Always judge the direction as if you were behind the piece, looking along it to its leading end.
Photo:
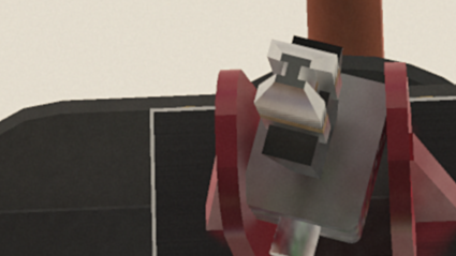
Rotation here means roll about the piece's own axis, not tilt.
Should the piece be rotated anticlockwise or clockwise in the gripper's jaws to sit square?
Clockwise
